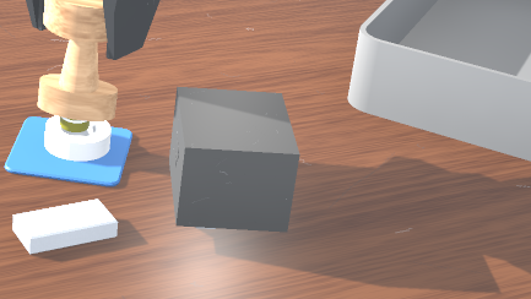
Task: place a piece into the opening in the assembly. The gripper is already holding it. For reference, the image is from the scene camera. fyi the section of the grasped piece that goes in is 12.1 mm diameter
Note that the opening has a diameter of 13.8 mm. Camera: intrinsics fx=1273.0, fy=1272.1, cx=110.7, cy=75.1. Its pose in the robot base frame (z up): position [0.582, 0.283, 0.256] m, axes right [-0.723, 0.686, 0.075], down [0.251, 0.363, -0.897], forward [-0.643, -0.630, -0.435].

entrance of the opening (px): (78, 127)
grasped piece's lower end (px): (74, 125)
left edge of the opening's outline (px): (61, 126)
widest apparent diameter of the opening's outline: 34 px
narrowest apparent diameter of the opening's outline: 16 px
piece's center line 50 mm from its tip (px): (86, 14)
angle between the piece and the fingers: 2 deg
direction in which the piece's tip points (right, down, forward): [-0.11, 0.88, 0.46]
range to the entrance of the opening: 52.0 cm
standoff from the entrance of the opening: 1 mm
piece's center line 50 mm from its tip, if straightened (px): (82, 12)
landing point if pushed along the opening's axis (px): (74, 128)

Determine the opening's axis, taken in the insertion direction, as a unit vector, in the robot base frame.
[0.00, 0.00, -1.00]

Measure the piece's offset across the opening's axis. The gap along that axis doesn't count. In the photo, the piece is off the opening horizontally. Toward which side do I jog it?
The right side

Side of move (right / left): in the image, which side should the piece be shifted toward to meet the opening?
Right

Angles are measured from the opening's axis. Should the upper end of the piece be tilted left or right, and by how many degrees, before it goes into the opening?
Left, 2 degrees

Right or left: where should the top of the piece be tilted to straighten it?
left

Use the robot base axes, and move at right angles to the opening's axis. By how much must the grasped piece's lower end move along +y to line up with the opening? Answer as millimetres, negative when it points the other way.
1

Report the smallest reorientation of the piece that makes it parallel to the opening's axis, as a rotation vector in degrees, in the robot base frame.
[2, 0, 0]
